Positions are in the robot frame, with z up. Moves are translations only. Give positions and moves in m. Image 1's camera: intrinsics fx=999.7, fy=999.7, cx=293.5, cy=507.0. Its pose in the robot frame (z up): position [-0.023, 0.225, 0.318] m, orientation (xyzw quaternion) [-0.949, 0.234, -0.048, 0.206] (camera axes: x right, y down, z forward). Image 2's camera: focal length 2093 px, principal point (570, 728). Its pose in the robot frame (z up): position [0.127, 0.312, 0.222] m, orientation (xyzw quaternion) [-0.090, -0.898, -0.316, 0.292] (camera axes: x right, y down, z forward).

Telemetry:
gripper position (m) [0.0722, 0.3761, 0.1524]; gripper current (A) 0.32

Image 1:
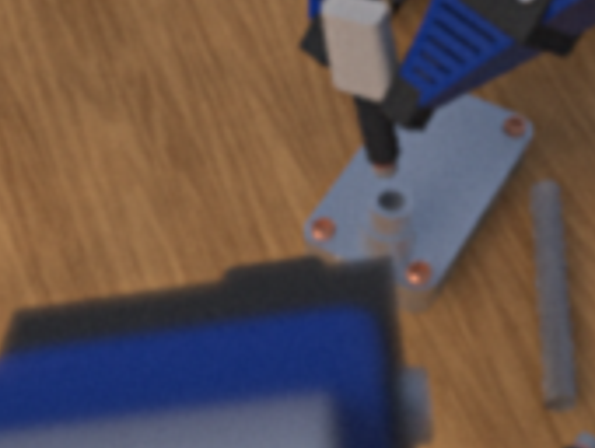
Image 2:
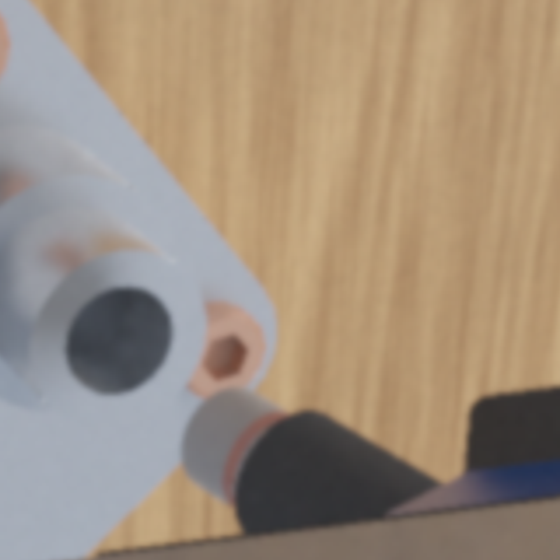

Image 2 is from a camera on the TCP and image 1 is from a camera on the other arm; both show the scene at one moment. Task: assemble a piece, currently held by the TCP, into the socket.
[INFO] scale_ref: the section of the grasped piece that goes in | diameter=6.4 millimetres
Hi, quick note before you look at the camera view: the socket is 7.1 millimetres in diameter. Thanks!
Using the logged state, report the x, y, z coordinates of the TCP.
[0.0722, 0.3761, 0.1524]
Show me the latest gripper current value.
0.32 A
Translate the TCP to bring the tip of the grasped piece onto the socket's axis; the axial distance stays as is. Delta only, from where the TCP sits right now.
[0.0013, -0.0020, 0.0000]
